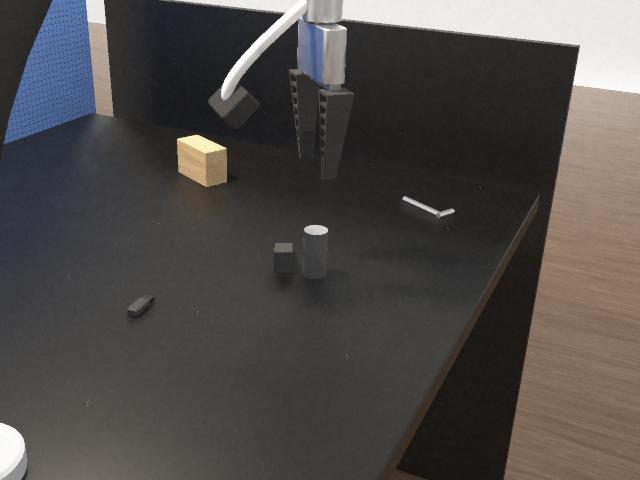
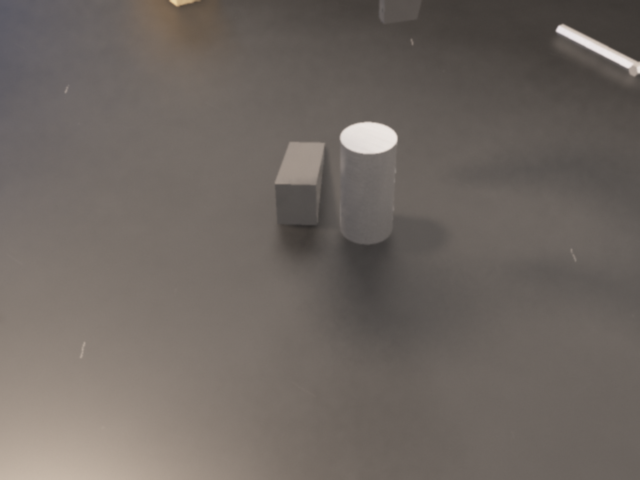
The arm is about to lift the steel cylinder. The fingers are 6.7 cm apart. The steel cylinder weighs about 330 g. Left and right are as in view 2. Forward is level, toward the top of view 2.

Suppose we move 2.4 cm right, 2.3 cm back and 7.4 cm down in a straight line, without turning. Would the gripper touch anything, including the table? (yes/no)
no
